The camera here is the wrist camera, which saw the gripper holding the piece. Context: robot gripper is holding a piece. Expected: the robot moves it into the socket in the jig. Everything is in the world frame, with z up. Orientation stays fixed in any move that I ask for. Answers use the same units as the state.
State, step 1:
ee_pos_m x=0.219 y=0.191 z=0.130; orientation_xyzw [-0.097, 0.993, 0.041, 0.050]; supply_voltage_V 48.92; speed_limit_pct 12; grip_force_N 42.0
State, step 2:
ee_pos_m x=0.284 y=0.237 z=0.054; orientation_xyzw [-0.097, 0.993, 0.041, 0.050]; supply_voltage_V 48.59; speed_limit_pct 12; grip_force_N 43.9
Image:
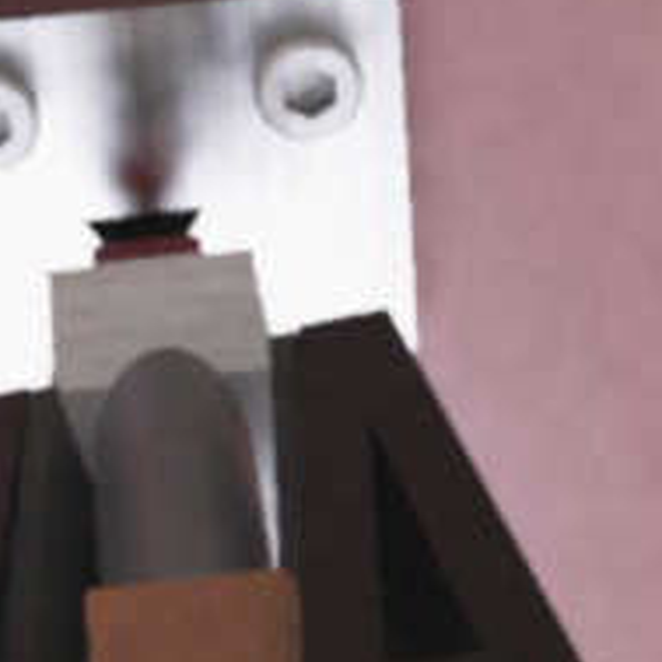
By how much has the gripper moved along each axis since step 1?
x=0.065 y=0.046 z=-0.076
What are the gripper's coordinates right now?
x=0.284 y=0.237 z=0.054
